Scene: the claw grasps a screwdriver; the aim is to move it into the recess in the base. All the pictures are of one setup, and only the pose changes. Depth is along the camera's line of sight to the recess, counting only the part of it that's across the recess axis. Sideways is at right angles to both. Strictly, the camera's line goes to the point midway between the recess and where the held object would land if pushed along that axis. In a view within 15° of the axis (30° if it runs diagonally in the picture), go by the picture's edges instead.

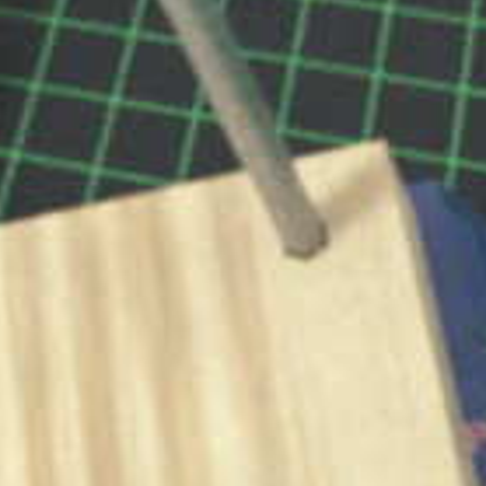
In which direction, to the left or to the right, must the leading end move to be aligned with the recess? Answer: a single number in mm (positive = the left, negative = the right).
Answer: 0.0
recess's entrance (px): (304, 238)

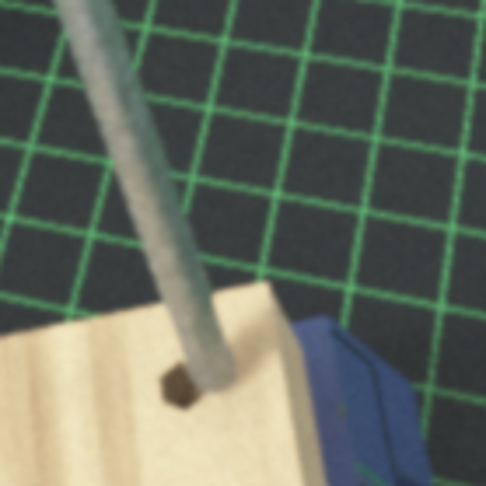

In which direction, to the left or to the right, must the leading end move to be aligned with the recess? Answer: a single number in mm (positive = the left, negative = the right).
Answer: 2.7
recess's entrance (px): (183, 385)

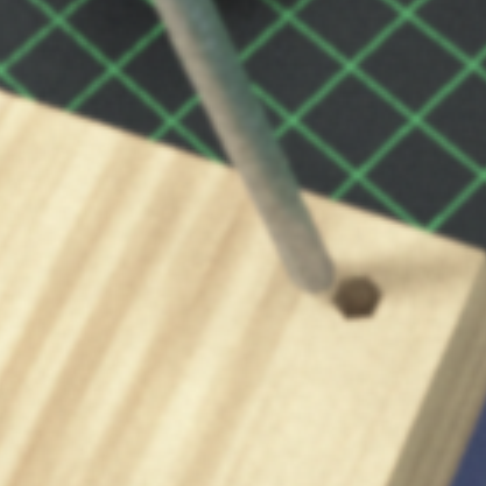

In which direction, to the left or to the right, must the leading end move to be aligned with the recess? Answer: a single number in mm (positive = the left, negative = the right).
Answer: -2.4
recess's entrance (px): (357, 297)

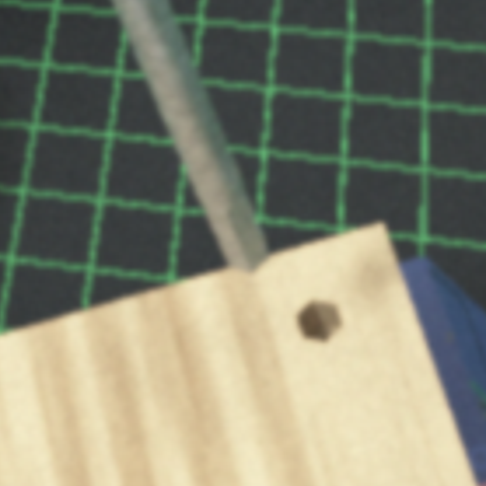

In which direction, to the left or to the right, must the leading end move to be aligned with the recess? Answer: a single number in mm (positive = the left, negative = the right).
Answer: -3.5
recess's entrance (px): (319, 320)

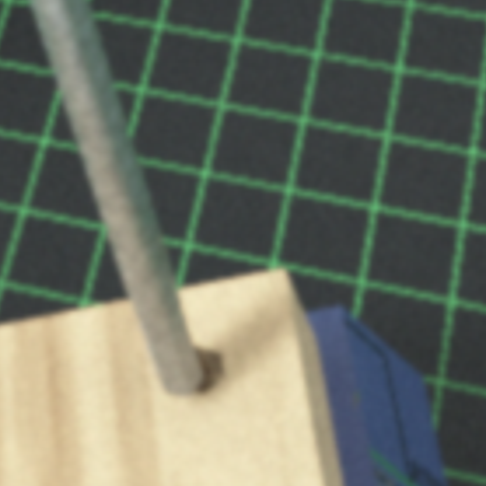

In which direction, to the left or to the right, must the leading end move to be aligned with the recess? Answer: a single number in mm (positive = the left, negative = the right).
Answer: -1.8
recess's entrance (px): (200, 369)

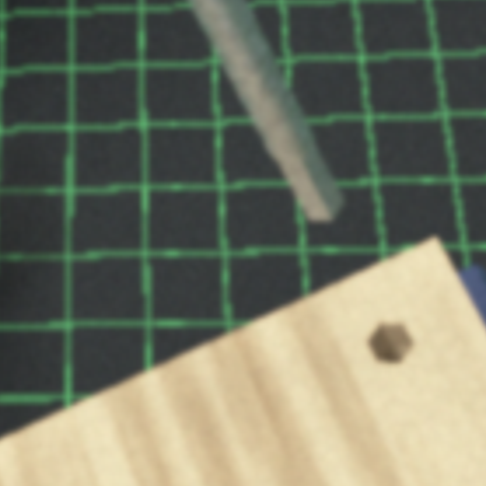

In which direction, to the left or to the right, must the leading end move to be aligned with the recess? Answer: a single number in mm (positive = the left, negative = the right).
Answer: 0.0
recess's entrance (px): (390, 342)

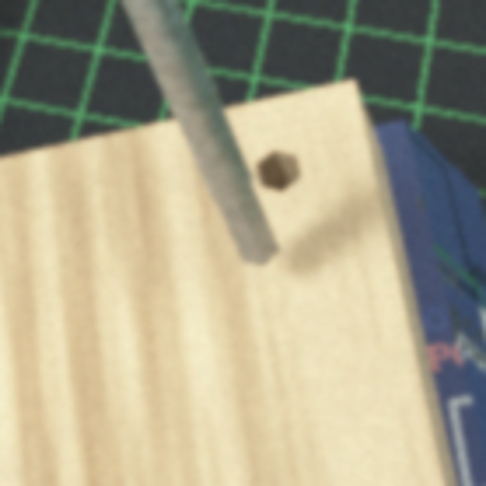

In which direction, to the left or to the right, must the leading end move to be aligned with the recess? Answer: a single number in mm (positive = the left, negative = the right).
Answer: -4.3
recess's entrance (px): (278, 170)

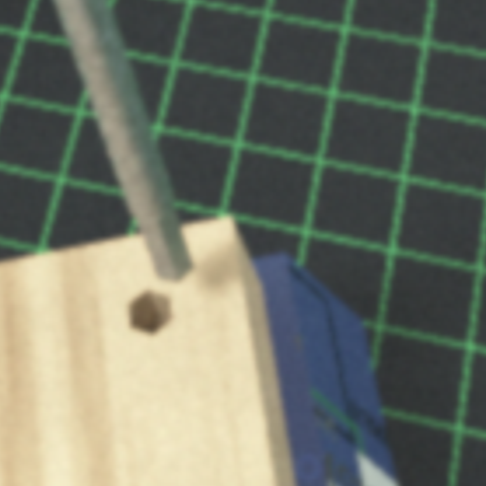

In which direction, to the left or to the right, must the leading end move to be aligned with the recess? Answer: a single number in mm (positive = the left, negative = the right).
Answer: 3.6
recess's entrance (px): (150, 312)
